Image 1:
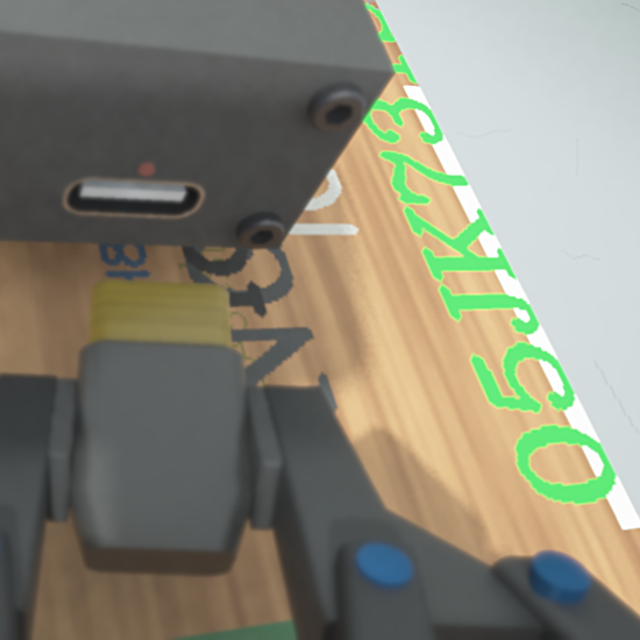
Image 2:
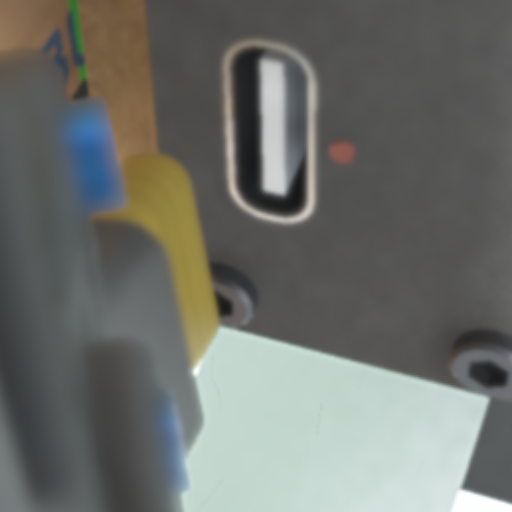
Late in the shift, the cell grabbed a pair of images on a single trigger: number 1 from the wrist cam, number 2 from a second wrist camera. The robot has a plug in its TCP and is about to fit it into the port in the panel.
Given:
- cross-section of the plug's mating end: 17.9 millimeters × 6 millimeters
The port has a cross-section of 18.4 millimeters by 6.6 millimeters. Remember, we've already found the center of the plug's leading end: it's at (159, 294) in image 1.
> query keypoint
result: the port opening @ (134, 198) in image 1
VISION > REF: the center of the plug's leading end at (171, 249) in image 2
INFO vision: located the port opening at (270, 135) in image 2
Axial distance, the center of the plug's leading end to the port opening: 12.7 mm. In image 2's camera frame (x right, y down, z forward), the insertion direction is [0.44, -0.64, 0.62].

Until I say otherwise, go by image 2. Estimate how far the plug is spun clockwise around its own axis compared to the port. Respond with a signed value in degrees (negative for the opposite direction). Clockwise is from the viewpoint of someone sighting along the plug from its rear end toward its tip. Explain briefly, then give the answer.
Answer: Across its tip, its midline runs from (136, 247) to (206, 252)
Matched to the port, that would run from (135, 241) to (206, 258)
So it's rolled about 11° anticlockwise
Final answer: -11

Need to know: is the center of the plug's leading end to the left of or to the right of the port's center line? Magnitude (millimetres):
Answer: left, 2.7 mm

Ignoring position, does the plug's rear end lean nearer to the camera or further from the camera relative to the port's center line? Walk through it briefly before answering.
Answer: If it were straight, the plug would be seen about 50° from end-on
It's seen about 41° from end-on
Its rear end leans 50 - 41 = 9° nearer to the camera, so its tip points further from the camera
Final answer: nearer

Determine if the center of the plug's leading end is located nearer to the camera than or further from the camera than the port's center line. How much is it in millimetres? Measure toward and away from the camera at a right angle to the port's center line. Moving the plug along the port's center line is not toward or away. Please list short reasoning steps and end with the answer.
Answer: Image 2: tip at (171, 249), port at (270, 135)
Image 1: tip at (159, 294), port at (134, 198)
Let g be the gap along the axis, d the offset away from image 2's camera, and s the offset to the right in image 2
s ≈ -2.7 mm
In image 2 it looks 11.5 mm out along the axis: 0.7 g + 0.71 d + 0.01 s = 11.5
In image 1 it looks 0.9 mm across the axis (right is positive): 0.72 d + 0.69 s = 0.9
Solving: g = 12.6 mm, d = 3.8 mm
Final answer: further, 3.8 mm
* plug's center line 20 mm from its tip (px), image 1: (159, 434)
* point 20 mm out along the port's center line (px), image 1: (159, 326)
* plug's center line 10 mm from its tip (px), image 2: (120, 322)
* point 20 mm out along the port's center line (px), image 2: (181, 304)
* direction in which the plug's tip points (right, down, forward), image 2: [0.46, -0.51, 0.73]
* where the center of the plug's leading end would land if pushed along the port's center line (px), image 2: (226, 148)
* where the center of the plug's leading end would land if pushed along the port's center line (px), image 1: (144, 217)
